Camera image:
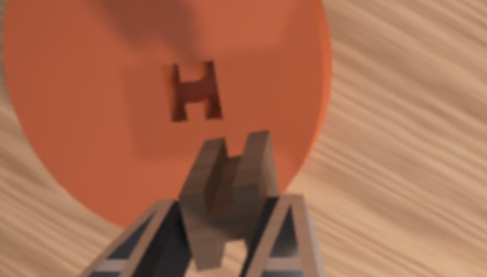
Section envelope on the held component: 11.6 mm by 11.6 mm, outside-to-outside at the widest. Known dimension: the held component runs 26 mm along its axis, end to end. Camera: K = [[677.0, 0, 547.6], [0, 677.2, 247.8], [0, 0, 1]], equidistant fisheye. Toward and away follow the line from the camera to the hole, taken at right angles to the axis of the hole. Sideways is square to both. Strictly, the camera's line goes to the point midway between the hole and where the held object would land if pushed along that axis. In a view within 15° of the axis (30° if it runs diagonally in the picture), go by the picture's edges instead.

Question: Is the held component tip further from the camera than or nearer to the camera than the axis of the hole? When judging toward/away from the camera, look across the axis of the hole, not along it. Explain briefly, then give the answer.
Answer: Tip at (242, 166), hole at (191, 92)
Gap along the axis ≈ 15.0 mm
Pushed straight in, it lands at (270, 134)
Its miss has a component of 31.6 px nearer to the camera
Scale that way ≈ 4.49 px/mm
Offset = 31.6 / 4.49 = 7.0 mm
=> Nearer

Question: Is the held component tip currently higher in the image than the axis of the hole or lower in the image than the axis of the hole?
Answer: Lower

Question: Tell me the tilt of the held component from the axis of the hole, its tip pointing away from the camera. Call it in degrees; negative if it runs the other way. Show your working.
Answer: Tip at (242, 166)
20 mm back along its center line: (230, 211)
If it were straight, that would be at (196, 222)
The difference has a component of 28.5 px nearer to the camera
At about 5.36 px/mm, that's 28.5 / 5.36 = 5.3 mm
Its back end leans asin(5.3 / 20) = 15° that way, so its tip points further from the camera
=> 15
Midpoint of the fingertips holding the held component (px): (234, 214)
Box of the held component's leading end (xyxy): [206, 130, 278, 201]
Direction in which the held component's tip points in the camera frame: [-0.32, -0.44, 0.84]
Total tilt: 17 degrees
